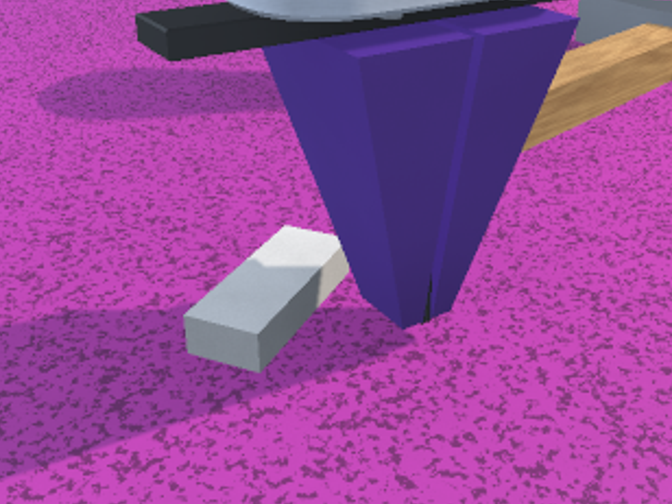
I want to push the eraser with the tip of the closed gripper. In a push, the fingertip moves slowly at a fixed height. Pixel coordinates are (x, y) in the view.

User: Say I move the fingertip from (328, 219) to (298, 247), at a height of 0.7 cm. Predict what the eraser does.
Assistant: It slides along with almost no turn.
